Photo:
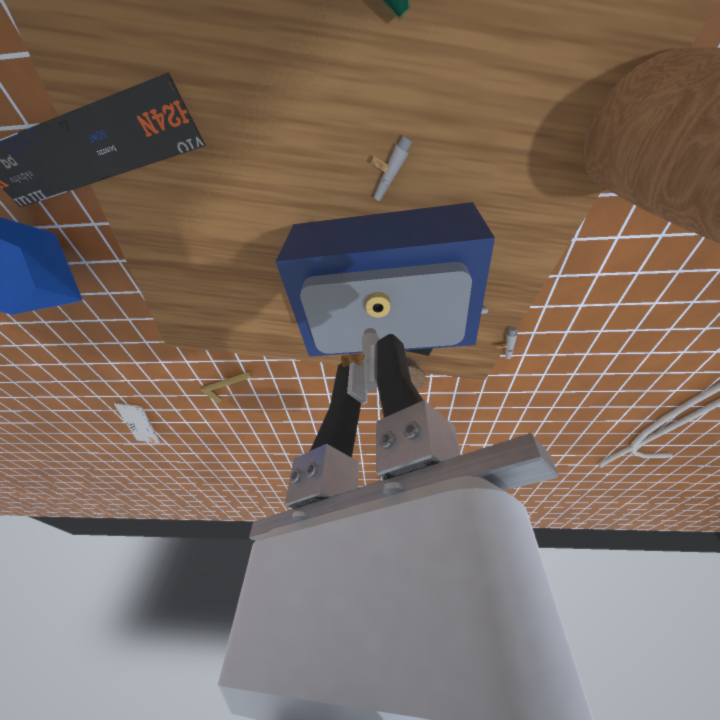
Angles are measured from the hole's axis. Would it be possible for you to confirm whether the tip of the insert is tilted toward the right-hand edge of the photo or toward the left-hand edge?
It is tilted toward the left-hand edge.
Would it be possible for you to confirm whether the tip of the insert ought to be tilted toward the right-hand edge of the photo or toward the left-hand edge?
It ought to be tilted toward the right-hand edge.
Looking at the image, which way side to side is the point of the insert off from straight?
Left
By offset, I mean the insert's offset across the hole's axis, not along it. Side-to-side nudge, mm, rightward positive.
3.7 mm
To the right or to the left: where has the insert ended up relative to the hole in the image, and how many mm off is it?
To the left, 3.7 mm
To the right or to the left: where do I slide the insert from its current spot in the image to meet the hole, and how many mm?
To the right, 3.7 mm
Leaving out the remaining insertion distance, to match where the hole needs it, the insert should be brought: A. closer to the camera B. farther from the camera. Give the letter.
B
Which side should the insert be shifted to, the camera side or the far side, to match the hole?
The far side, 5.8 mm.
